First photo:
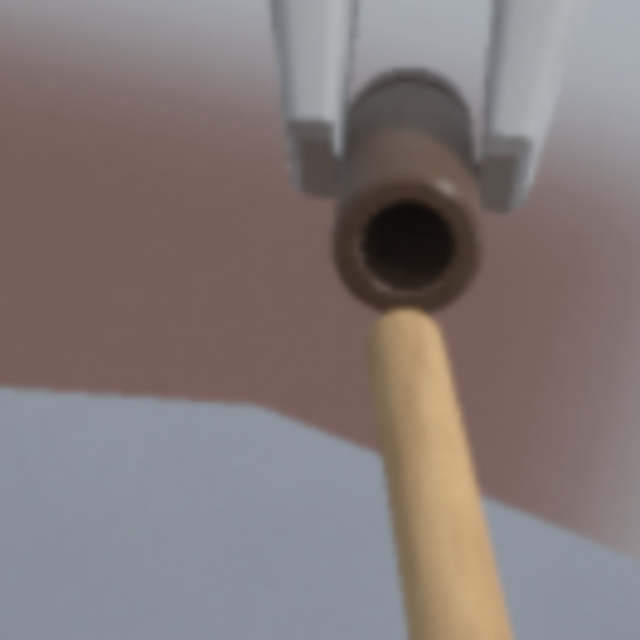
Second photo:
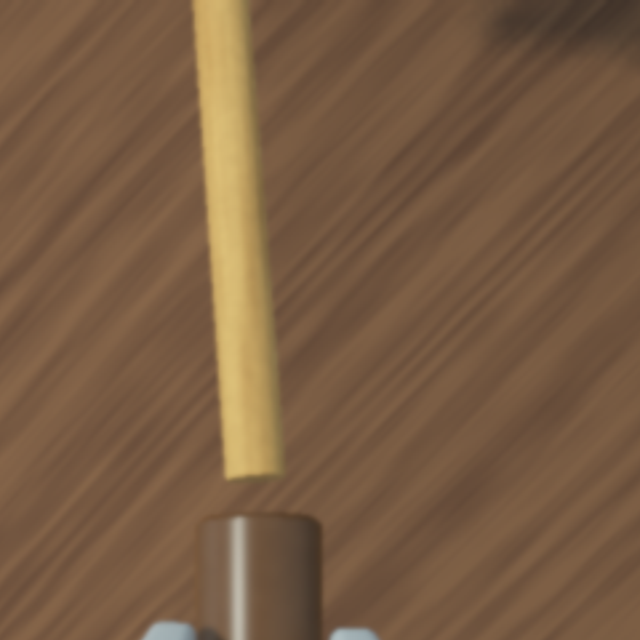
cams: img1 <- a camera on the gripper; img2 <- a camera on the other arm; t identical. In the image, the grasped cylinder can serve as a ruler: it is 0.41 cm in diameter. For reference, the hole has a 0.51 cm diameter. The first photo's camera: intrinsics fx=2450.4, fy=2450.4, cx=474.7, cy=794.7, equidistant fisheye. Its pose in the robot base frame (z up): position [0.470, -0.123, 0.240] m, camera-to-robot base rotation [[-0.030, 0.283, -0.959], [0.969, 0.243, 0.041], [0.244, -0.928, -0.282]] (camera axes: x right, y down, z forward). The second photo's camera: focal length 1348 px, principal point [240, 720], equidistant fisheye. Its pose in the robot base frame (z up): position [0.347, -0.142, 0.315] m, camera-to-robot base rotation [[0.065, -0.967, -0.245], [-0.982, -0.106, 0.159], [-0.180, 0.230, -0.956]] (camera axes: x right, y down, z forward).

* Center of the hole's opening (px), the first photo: [407, 247]
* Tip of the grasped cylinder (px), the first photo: [404, 346]
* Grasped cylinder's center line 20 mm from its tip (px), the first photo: [431, 487]
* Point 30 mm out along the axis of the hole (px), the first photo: [405, 448]
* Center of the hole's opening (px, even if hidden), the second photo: [258, 518]
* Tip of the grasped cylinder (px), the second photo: [256, 478]
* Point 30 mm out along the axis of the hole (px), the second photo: [256, 90]
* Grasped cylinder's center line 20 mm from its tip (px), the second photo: [236, 201]
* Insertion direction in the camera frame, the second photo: [0.00, 1.00, 0.03]
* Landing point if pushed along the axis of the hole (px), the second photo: [256, 526]
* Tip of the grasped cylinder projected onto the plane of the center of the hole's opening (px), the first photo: [404, 327]
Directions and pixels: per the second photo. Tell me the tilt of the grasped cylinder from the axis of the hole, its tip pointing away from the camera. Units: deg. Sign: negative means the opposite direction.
0
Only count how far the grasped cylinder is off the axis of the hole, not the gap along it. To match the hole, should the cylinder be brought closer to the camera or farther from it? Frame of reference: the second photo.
Closer
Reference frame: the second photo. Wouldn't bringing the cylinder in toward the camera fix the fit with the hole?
Yes
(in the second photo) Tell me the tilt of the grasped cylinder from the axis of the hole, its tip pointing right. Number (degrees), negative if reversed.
4
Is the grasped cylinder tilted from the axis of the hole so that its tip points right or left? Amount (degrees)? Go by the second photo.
4° right
